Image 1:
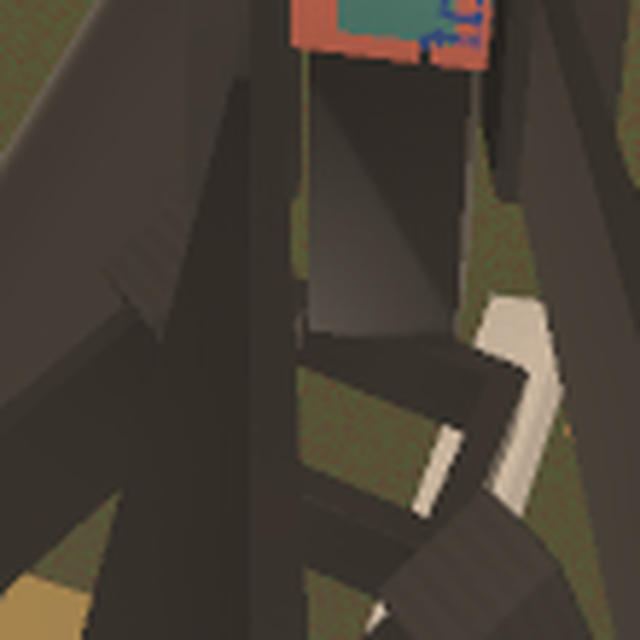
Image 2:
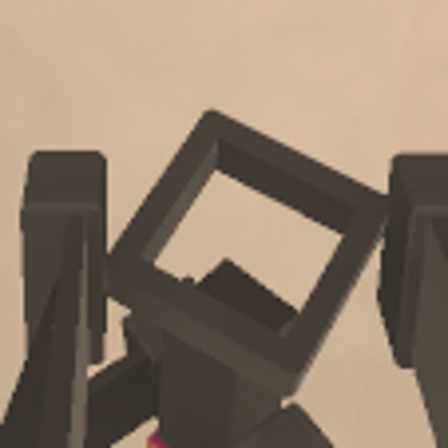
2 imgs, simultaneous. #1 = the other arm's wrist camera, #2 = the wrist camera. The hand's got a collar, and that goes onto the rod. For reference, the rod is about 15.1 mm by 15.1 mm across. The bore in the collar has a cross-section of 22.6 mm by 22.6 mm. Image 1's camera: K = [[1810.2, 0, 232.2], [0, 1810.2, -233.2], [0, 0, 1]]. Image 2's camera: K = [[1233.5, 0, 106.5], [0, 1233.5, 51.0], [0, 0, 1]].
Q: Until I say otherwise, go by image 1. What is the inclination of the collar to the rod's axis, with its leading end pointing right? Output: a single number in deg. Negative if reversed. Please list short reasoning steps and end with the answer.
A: Leading end at (362, 403)
10 mm back along its center line: (349, 469)
If it were straight, that would be at (361, 460)
The difference has a component of 11.9 px left
At about 8.88 px/mm, that's 11.9 / 8.88 = 1.3 mm
Its back end leans asin(1.3 / 10) = 7° that way, so its leading end points right
Answer: 7
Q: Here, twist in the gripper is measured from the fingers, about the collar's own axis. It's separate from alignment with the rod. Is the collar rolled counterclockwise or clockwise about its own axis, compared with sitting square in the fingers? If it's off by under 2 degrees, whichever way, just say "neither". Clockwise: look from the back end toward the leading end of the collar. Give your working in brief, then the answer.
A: Across its leading end, its midline runs from (236, 350) to (494, 458)
Square in the fingers, that would run from (280, 315) to (453, 501)
So it's rolled about 31° clockwise
Answer: Clockwise
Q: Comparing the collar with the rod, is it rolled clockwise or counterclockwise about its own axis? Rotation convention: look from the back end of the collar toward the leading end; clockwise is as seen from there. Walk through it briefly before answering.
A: Across its leading end, its midline runs from (236, 350) to (494, 458)
Matched to the rod, that would run from (227, 370) to (500, 436)
So it's rolled about 12° counterclockwise
Answer: Counterclockwise
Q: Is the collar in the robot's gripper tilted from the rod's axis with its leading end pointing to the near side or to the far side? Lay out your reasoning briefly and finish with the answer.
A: Leading end at (362, 403)
10 mm back along its center line: (349, 469)
If it were straight, that would be at (361, 460)
The difference has a component of 10.0 px to the near side
At about 7.64 px/mm, that's 10.0 / 7.64 = 1.3 mm
Its back end leans asin(1.3 / 10) = 7° that way, so its leading end points to the far side
Answer: Far side
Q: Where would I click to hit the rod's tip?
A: (391, 284)
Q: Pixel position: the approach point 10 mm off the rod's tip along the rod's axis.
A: (389, 347)
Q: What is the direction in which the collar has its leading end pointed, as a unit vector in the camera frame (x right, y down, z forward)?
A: [0.12, -0.89, -0.43]
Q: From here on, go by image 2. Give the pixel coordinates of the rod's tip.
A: (231, 312)
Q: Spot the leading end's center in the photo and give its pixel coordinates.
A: (245, 262)
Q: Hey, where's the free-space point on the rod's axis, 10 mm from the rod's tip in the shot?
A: (236, 274)
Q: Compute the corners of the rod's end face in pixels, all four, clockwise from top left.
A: (164, 312), (226, 257), (299, 311), (237, 371)
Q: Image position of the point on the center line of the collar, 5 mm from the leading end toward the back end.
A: (247, 246)
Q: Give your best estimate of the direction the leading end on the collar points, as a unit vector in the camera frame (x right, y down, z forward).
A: [0.02, 0.58, 0.82]
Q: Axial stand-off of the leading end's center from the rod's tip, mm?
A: 17.5 mm
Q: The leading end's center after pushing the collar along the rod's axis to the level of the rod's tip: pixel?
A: (236, 329)
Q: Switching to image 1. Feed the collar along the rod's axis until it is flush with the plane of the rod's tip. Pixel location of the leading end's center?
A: (364, 294)
